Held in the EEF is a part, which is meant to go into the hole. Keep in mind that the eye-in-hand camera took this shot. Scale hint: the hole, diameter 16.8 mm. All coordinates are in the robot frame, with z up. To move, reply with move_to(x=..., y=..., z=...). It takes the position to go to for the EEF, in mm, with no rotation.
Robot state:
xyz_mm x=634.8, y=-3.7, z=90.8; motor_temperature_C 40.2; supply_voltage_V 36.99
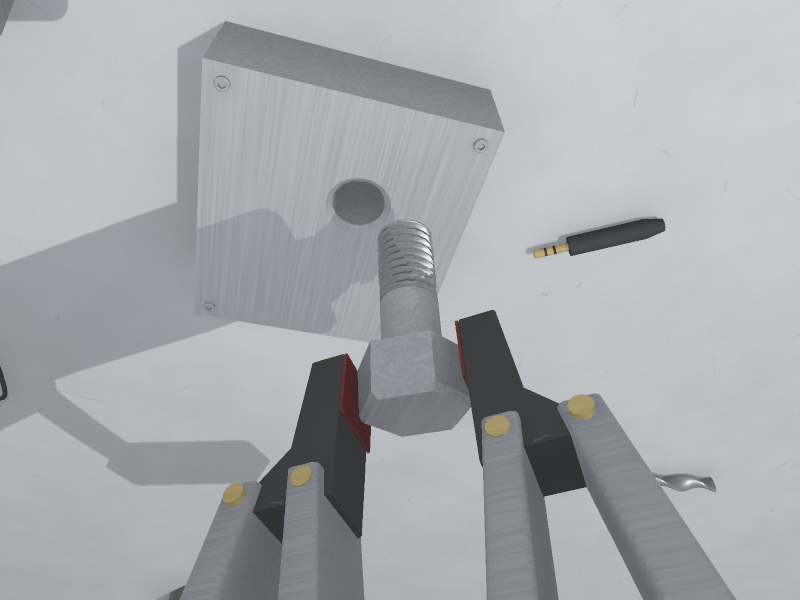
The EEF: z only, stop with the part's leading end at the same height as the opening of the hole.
move_to(x=634.8, y=-3.7, z=70.5)
